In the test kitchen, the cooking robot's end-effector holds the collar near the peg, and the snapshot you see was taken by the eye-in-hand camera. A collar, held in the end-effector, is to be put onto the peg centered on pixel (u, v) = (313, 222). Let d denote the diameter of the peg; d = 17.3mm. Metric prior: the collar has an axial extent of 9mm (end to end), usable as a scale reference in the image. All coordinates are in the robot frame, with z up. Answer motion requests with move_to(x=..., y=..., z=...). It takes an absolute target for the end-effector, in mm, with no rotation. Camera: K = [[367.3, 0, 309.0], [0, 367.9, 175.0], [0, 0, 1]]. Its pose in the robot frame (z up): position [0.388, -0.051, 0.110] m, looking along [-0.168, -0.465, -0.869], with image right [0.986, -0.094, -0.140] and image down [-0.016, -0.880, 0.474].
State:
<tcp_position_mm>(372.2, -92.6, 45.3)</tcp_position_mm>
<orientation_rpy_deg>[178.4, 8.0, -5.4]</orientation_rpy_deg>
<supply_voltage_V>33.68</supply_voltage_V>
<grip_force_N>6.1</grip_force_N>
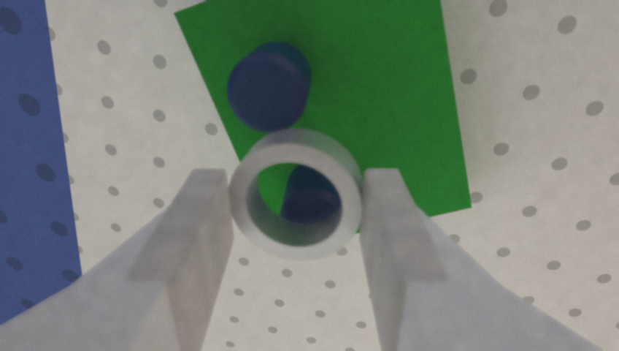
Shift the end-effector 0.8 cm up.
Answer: move_to(x=372.2, y=-92.6, z=53.3)
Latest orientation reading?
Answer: [178.4, 8.0, -5.4]
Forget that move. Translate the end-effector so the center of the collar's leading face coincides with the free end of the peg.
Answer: move_to(x=373.7, y=-104.5, z=42.6)
